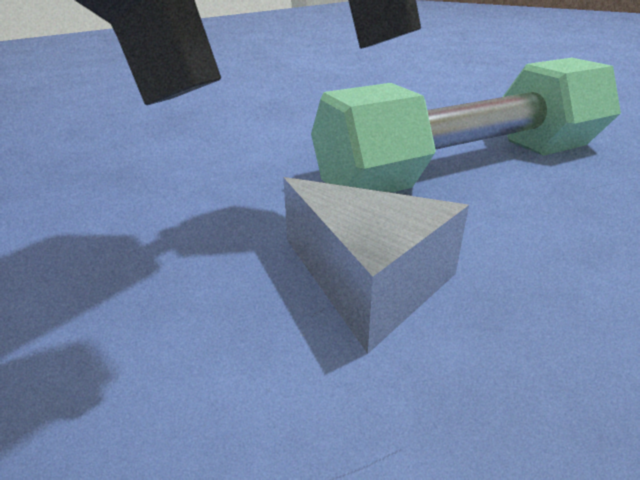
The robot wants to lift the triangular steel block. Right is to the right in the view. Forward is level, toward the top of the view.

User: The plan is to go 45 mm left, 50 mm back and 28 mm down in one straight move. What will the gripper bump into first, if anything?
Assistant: Nothing
